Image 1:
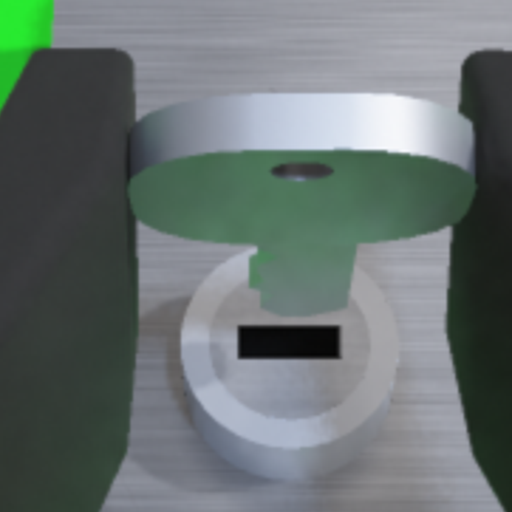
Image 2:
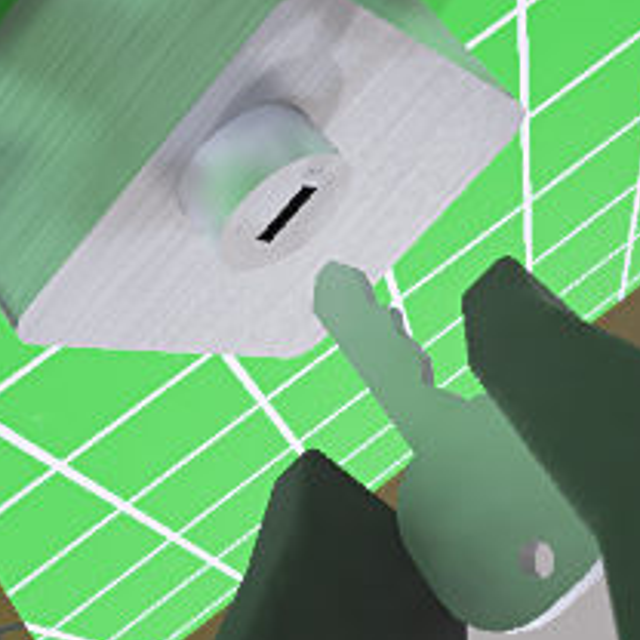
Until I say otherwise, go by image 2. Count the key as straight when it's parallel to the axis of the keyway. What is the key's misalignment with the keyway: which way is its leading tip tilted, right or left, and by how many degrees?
Right, 2 degrees

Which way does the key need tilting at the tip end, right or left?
Left

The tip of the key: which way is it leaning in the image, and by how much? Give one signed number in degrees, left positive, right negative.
-2°

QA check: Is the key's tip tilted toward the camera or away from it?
The tip is tilted 10° away from the camera.

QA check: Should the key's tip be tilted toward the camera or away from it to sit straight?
The tip should be tilted 10° toward the camera.

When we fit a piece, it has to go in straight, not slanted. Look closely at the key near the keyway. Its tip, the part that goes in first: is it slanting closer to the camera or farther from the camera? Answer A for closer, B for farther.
B
